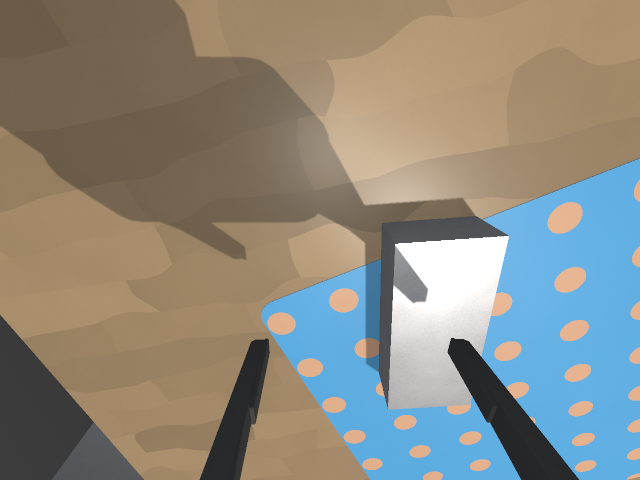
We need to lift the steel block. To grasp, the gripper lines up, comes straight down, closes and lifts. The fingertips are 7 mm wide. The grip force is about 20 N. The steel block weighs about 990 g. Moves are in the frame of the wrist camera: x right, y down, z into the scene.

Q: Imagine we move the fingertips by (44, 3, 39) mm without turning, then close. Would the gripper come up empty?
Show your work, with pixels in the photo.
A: Open fingertips: (364, 322) and (496, 322)
Their height above the table: 14 mm
Way in: clear.
The fingers overlap it by 12 mm from their tips.
Width at the pads: 47 mm
Once gripped, the pads press on it about 5° from head-on.
Weight: about 990 g
Center of mass: (428, 319), 1 mm horizontally from the middle of where it's gripped
The pads can hold that.
Answer: No.
